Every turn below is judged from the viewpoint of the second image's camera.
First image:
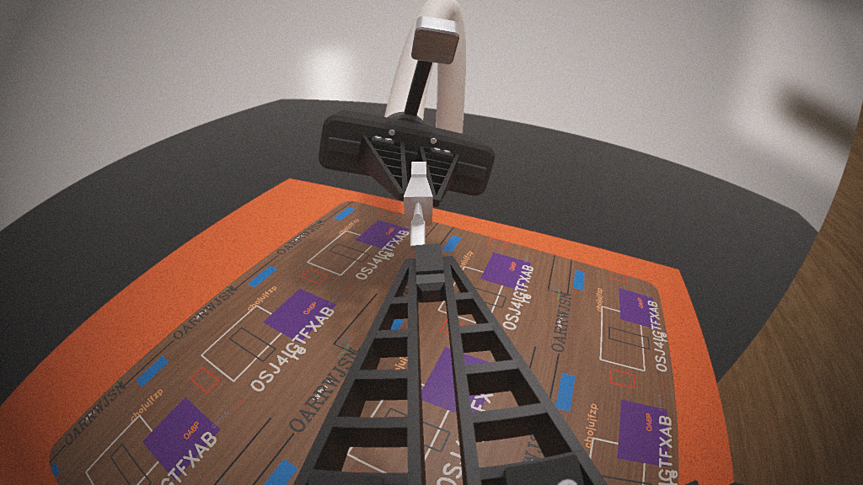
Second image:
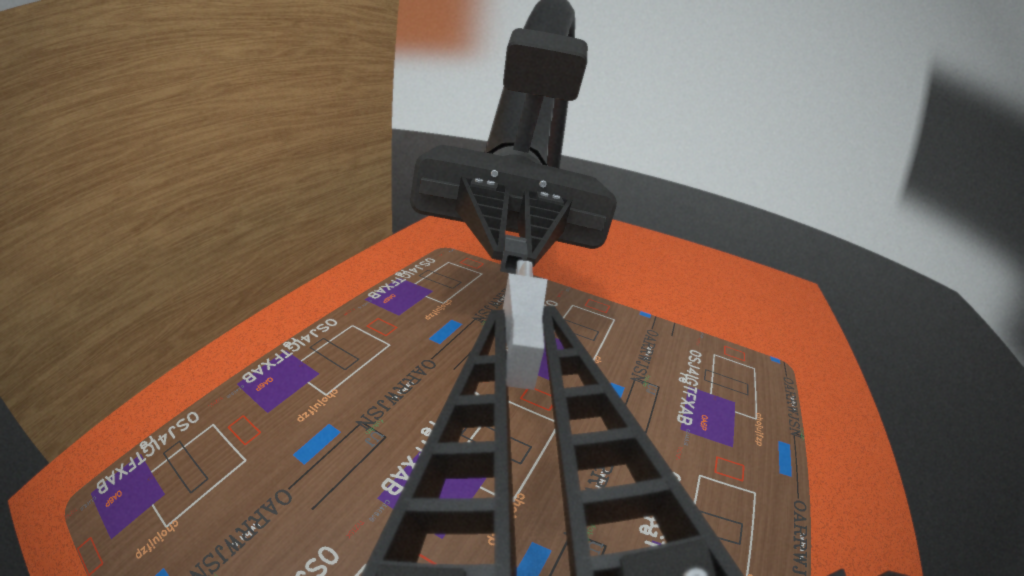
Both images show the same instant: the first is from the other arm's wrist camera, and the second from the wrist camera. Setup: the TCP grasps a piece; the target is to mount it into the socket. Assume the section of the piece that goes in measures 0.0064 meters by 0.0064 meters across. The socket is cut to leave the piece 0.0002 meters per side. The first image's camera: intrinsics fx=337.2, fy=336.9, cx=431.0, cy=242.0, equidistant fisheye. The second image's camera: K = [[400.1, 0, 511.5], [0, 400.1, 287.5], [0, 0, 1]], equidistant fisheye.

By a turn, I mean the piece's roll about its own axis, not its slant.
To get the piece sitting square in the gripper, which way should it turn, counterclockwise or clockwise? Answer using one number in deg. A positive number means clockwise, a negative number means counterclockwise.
-14
